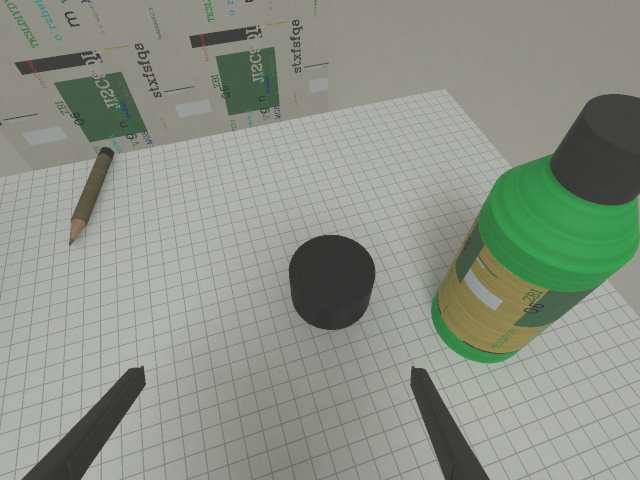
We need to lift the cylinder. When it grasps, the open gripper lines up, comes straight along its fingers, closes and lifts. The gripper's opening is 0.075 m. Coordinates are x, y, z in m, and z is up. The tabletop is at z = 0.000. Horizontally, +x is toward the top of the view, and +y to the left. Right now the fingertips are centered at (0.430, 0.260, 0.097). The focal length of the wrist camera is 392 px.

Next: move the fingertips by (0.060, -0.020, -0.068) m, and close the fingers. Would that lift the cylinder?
No.
